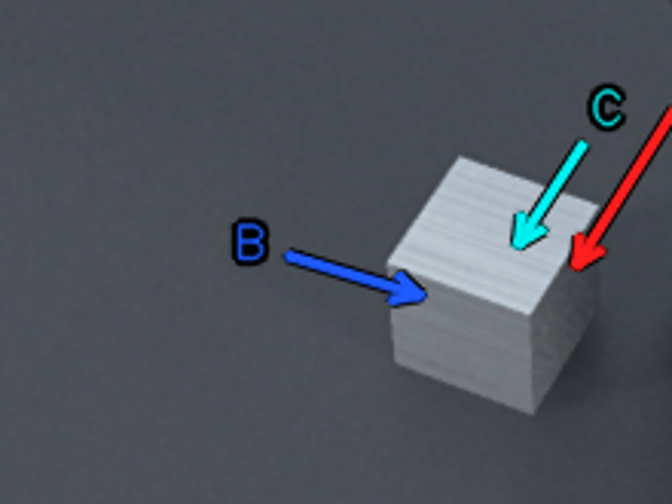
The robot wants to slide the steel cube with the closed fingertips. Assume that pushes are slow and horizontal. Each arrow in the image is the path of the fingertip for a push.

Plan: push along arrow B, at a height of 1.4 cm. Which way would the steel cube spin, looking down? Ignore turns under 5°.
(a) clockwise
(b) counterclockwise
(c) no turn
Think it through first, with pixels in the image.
The push goes from [289, 256] to [419, 295].
In the image, it goes mostly right.
The center of mass is at [495, 285]. Projected to the push's height, it's at [495, 280].
The push's line passes below the center of mass.
Pushing right, below the center of mass, turns it counterclockwise.
Answer: b
